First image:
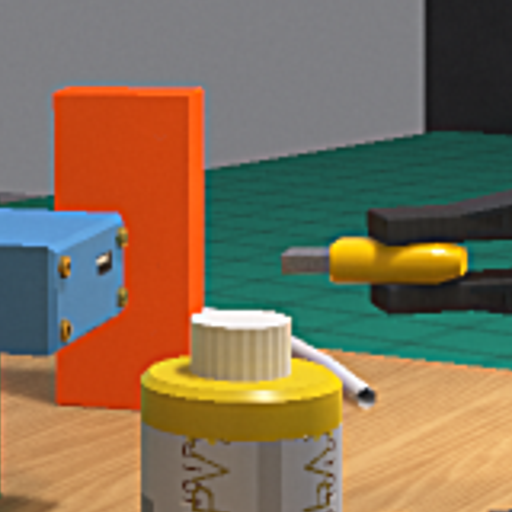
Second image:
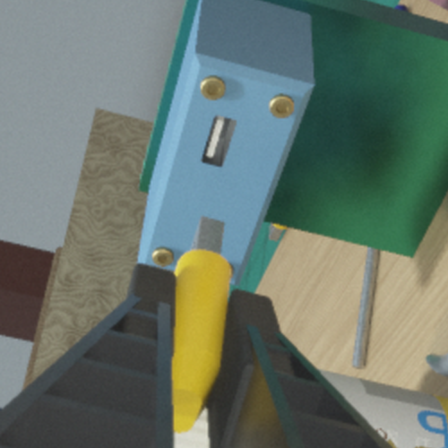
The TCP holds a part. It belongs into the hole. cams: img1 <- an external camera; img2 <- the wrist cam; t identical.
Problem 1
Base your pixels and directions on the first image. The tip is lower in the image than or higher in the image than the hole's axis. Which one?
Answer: higher

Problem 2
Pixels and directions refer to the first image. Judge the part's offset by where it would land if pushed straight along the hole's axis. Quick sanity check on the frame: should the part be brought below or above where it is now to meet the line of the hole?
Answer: Below

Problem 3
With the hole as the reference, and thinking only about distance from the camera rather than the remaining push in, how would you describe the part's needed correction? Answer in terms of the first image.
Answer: Closer to the camera

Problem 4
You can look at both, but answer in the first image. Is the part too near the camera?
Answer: No
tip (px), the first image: (286, 260)
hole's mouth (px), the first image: (104, 263)
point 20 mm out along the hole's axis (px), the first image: (182, 267)
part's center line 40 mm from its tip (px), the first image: (454, 261)
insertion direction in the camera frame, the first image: [-0.91, -0.02, 0.40]
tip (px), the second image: (204, 243)
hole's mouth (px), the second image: (218, 141)
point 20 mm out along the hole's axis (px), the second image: (214, 194)
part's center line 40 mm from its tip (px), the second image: (180, 400)
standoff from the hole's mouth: 44.3 mm
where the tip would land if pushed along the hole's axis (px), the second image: (215, 117)
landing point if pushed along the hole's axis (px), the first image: (110, 251)

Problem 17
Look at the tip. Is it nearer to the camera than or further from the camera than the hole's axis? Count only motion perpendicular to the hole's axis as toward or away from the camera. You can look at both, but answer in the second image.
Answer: nearer
